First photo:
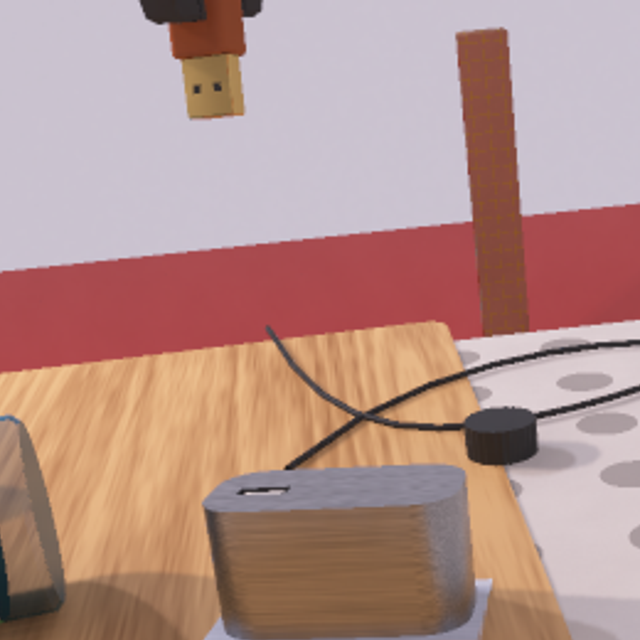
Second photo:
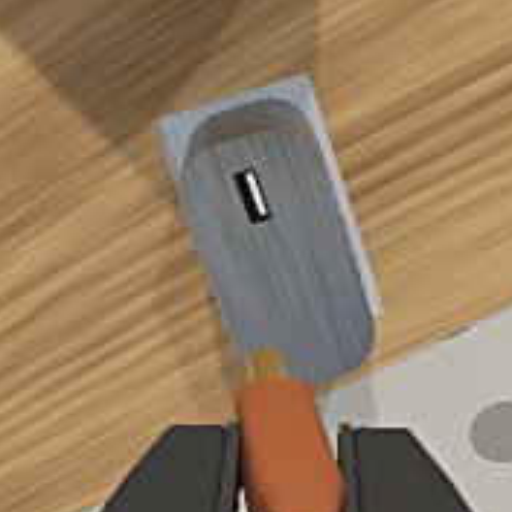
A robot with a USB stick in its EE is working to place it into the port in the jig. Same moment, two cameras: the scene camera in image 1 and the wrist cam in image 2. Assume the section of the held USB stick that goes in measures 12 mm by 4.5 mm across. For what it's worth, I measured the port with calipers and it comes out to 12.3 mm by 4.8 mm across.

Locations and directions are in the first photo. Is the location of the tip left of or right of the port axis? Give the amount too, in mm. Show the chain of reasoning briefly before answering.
Tip at [216, 117], port at [263, 490]
Gap along the axis ≈ 83.9 mm
Pushed straight in, it lands at [272, 489]
Its miss has a component of 8.9 px right
Scale that way ≈ 4.23 px/mm
Offset = 8.9 / 4.23 = 2.1 mm
Final answer: 2.1 mm right

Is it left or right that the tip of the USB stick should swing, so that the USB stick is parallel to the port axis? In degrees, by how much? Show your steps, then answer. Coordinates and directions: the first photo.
Tip at [216, 117]
10 mm back along its center line: [210, 66]
If it were straight, that would be at [209, 66]
The difference has a component of 1.6 px right
At about 4.8 px/mm, that's 1.6 / 4.8 = 0.3 mm
Its tail end leans asin(0.3 / 10) = 2° that way, so its tip points left
Final answer: 2 degrees right

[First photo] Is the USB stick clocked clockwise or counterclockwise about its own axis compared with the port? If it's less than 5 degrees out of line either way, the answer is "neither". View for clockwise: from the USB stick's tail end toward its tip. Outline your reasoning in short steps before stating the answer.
Across its tip, its midline runs from [194, 119] to [239, 114]
Matched to the port, that would run from [189, 119] to [243, 115]
So it's rolled about 18° clockwise
Final answer: Clockwise

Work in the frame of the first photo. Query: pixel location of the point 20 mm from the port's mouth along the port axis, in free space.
[251, 409]

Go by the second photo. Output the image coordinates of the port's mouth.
[252, 196]

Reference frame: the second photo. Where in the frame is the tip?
[262, 386]

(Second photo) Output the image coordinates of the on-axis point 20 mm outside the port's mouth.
[252, 226]

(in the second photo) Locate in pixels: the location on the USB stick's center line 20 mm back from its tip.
[281, 456]

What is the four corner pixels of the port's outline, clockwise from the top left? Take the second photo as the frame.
[232, 174], [253, 167], [272, 218], [251, 225]

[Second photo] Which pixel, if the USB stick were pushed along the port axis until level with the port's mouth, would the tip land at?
[257, 204]

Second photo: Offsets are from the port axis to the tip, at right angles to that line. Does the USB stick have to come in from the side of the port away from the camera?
Yes

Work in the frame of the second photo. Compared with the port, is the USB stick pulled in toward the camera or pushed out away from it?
Pushed out
